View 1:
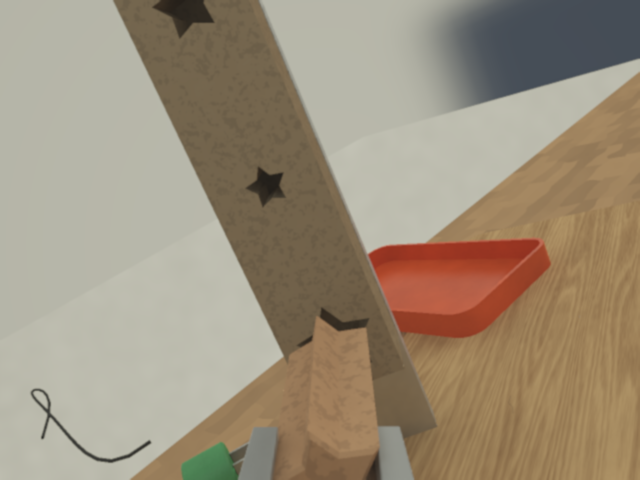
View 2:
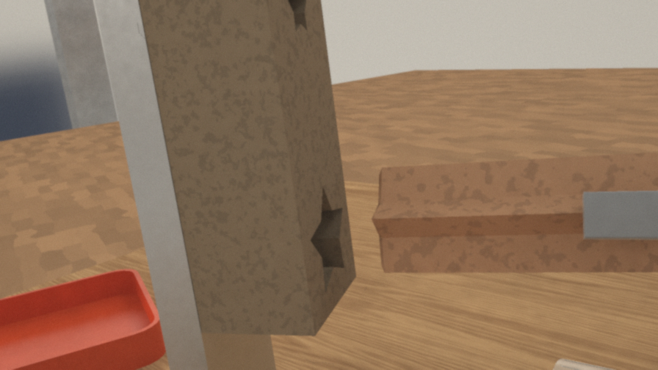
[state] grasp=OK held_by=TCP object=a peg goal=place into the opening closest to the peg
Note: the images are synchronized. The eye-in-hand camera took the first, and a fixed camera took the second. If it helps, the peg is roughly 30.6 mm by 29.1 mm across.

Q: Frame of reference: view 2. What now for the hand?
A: Move the peg 5.1 mm toward the bottom of the picture and 1.5 mm away from the viewer. Then push it straight in.

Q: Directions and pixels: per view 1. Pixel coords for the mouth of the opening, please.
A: (337, 342)

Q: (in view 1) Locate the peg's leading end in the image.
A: (332, 351)

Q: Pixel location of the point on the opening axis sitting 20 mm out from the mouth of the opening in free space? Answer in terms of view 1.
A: (337, 366)

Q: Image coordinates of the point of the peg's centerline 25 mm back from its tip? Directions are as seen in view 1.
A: (331, 385)

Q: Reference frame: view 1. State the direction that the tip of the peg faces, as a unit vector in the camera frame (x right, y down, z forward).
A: [0.02, -0.28, 0.96]

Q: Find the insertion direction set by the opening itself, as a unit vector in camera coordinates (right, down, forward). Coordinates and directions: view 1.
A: [0.02, -0.28, 0.96]

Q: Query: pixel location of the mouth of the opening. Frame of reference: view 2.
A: (329, 238)

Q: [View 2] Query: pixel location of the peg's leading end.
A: (383, 220)

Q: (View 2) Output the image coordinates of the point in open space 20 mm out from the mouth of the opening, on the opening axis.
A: (393, 237)

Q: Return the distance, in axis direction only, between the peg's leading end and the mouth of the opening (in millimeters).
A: 17.7

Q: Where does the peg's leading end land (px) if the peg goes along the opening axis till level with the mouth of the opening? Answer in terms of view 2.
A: (327, 222)

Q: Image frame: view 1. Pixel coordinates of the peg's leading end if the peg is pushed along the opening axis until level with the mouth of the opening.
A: (332, 331)

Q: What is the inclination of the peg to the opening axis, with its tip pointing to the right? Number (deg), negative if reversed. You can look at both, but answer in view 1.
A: 0

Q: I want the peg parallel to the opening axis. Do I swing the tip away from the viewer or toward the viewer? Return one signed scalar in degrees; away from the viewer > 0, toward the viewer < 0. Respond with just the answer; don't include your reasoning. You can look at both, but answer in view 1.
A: 0

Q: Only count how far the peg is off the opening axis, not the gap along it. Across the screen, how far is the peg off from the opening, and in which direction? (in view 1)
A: 1.9 mm to the left

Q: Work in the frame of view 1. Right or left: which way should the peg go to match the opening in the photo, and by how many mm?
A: Right, 1.9 mm
